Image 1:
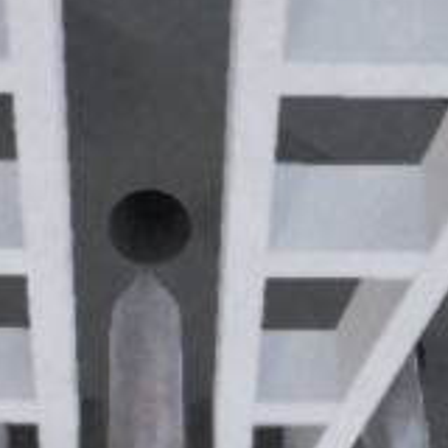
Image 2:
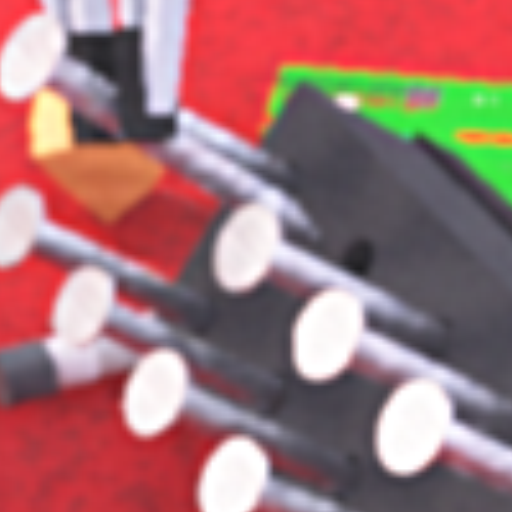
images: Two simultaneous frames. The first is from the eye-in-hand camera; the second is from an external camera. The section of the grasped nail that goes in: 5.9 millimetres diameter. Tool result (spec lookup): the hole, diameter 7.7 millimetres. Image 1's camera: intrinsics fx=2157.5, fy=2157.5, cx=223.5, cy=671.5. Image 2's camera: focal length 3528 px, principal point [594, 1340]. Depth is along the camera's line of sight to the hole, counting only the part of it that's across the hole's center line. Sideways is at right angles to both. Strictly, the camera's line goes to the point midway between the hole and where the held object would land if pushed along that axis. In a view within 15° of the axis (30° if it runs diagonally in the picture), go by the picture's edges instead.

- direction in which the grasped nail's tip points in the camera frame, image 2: [0.62, 0.20, 0.76]
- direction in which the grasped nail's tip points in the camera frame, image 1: [-0.03, -0.58, 0.81]
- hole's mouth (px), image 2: [357, 261]
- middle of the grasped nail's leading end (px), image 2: [319, 242]

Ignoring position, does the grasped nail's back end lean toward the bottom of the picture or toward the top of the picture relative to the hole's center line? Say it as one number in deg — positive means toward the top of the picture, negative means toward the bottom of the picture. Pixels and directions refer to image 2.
4
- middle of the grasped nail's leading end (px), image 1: [146, 274]
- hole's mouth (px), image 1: [149, 227]
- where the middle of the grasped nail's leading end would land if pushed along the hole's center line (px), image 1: [147, 227]
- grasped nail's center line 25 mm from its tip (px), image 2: [213, 174]
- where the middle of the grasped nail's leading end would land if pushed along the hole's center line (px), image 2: [356, 261]
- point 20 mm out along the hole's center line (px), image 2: [271, 216]
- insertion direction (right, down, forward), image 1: [-0.01, -0.64, 0.77]
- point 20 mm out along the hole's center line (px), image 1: [145, 339]
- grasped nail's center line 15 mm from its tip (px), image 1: [145, 351]
